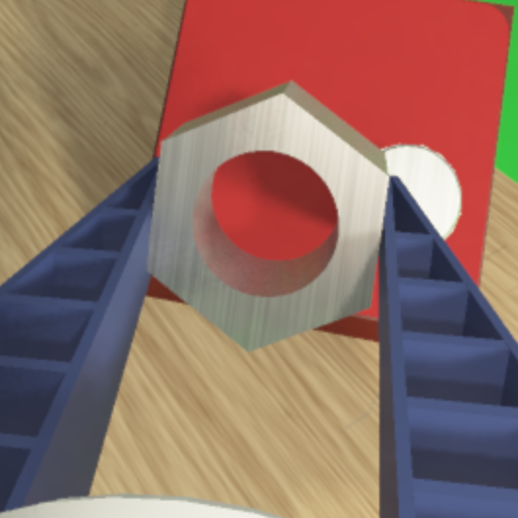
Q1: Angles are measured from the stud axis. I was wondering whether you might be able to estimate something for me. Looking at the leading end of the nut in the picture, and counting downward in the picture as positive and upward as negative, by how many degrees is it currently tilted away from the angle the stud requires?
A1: -16°
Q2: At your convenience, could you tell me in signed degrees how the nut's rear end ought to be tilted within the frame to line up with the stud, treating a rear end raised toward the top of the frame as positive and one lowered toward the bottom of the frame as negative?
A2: +16°
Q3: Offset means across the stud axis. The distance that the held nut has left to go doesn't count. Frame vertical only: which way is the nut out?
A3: Toward the bottom
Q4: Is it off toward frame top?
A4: No
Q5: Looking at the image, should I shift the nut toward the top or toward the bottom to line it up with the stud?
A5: Shift it toward the top of the image.
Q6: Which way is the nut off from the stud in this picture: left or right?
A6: left
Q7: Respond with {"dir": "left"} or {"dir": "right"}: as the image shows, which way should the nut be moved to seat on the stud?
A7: {"dir": "right"}
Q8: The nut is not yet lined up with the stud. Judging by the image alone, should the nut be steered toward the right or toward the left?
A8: Toward the right
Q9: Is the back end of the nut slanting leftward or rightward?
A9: It slants leftward.
